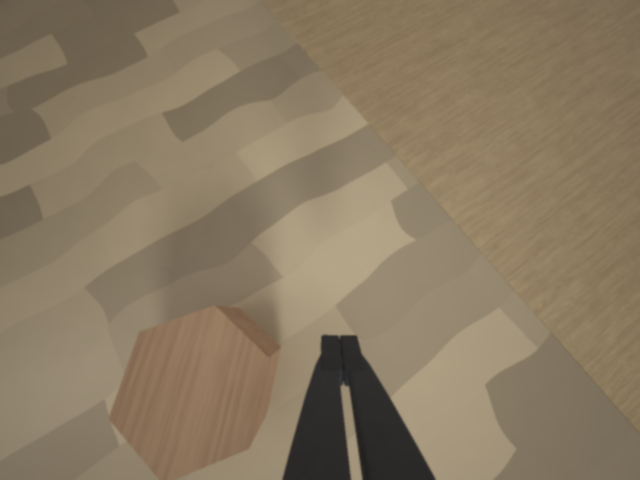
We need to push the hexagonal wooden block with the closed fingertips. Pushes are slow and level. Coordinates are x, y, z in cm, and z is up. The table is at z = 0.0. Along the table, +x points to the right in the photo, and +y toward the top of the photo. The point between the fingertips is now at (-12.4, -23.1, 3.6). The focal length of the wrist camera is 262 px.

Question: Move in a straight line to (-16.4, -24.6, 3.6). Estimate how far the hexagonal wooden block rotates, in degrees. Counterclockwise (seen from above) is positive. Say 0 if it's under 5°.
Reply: 0

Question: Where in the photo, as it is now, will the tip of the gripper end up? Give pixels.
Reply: (251, 377)
